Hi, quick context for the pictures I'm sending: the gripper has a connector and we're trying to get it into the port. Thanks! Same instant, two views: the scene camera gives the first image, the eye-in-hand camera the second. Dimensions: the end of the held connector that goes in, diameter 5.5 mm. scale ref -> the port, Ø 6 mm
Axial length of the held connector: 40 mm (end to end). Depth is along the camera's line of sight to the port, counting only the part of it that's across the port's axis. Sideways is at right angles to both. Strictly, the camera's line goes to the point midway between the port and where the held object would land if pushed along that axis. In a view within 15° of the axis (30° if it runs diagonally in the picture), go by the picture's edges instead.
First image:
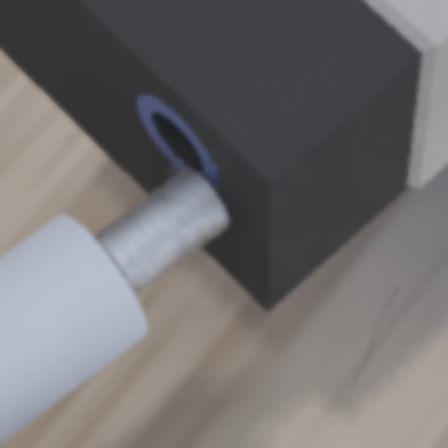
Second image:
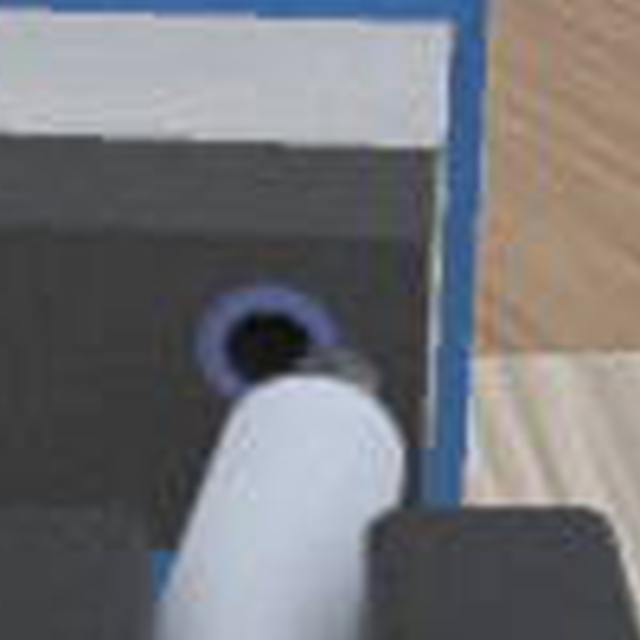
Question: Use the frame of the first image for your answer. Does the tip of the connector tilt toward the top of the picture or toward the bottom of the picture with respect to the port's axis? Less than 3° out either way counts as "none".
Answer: Down
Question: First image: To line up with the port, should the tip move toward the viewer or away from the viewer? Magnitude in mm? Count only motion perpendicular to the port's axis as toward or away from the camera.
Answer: 0.0 mm
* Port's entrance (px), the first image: (178, 142)
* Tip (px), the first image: (214, 191)
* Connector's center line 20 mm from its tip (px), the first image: (6, 345)
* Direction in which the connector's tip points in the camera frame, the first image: [0.77, -0.53, 0.35]
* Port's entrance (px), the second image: (269, 349)
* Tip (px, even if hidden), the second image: (337, 376)
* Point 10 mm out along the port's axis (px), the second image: (254, 423)
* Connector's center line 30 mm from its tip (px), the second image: (261, 629)
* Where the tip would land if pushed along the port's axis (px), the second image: (337, 374)
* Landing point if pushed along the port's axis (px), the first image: (217, 189)
